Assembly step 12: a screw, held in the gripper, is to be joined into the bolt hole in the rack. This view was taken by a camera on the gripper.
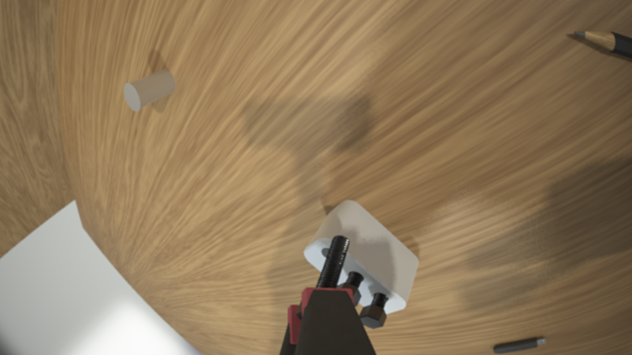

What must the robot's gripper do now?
Swing the screw's rear end 9.7 degrees left, pivoting on its tip. Move the screw 2 mm left and 24 mm away from the camera. Then slide it straight in.
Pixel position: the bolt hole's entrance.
(329, 254)
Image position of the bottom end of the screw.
(341, 240)
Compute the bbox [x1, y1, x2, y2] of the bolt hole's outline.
[321, 247, 337, 260]
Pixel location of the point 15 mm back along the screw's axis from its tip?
(332, 267)
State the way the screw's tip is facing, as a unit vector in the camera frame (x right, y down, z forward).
[0.37, -0.57, 0.73]
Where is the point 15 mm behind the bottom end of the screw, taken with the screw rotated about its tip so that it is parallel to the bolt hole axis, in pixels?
(326, 265)
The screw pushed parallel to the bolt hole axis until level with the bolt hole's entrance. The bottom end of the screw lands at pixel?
(347, 229)
